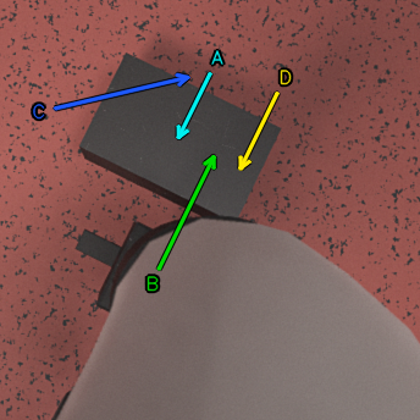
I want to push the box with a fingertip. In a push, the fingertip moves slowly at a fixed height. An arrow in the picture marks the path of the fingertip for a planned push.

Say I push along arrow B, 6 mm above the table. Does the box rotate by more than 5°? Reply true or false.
true

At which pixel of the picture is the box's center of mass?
(174, 144)

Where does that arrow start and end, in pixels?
From (159, 268) to (213, 157)
